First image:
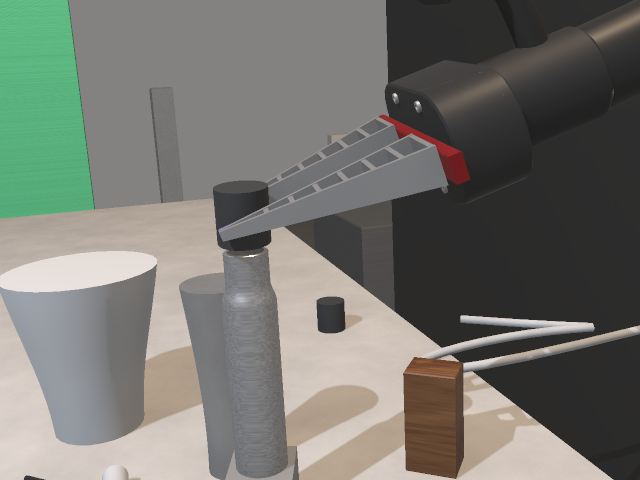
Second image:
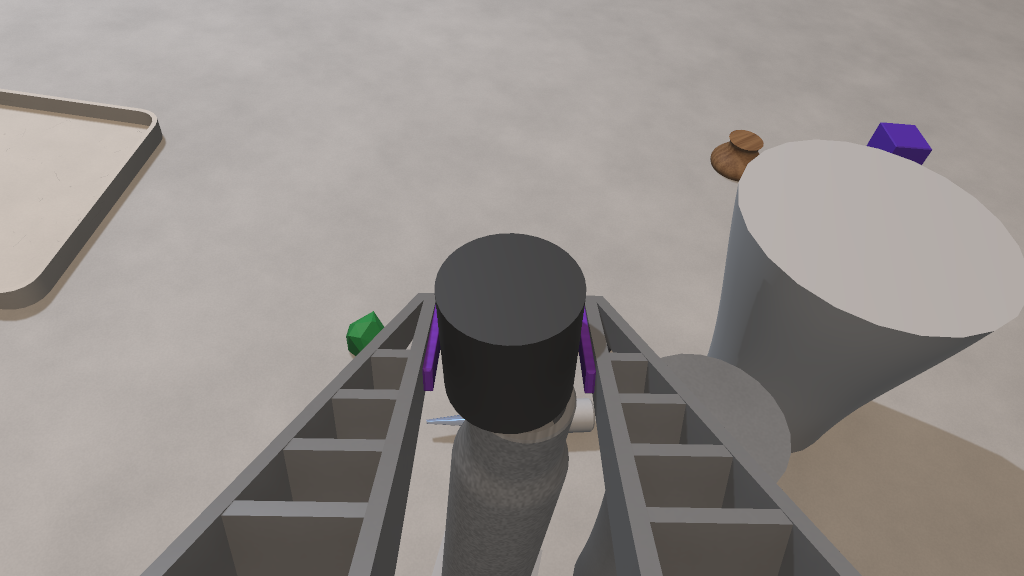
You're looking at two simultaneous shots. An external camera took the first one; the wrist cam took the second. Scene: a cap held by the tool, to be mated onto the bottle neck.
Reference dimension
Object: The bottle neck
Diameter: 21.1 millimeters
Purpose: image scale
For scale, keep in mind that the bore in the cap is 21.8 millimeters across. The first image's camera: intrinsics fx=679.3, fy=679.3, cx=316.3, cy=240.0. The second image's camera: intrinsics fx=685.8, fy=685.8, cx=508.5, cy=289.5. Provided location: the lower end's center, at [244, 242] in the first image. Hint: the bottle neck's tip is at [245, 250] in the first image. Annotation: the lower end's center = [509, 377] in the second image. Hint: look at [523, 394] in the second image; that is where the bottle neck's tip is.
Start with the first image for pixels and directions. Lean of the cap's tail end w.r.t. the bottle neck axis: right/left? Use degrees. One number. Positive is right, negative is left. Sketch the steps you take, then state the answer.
Lower end at [244, 242]
20 mm back along its center line: [241, 200]
If it were straight, that would be at [241, 199]
The difference has a component of 0.2 px right
At about 2.24 px/mm, that's 0.2 / 2.24 = 0.1 mm
Its tail end leans asin(0.1 / 20) = 0° that way
Answer: 0

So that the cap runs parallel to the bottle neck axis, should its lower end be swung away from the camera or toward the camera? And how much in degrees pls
toward, 5°

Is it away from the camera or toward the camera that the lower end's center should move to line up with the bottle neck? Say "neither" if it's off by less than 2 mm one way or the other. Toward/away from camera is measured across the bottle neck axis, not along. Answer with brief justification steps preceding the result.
The first image: lower end at [244, 242], bottle neck at [245, 250]
The second image: lower end at [509, 377], bottle neck at [523, 394]
Let g be the gap along the axis, d the offset away from the first image's camera, and s the offset to the right in the first image
s ≈ -0.1 mm
In the first image it looks 3.9 mm out along the axis: 0.97 g + 0.23 d = 3.9
In the second image it looks -3.4 mm across the axis (right is positive): 0.99 d + 0.13 s = -3.4
Solving: g = 4.8 mm, d = -3.4 mm
Answer: away
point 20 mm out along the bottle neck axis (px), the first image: [242, 208]
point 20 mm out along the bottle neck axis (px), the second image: [537, 330]
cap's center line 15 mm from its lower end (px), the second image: [509, 328]
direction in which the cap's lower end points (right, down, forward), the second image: [-0.01, 0.67, 0.74]
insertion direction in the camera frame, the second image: [-0.10, 0.66, 0.74]
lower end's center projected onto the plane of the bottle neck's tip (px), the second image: [506, 391]
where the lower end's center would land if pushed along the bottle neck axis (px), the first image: [245, 252]
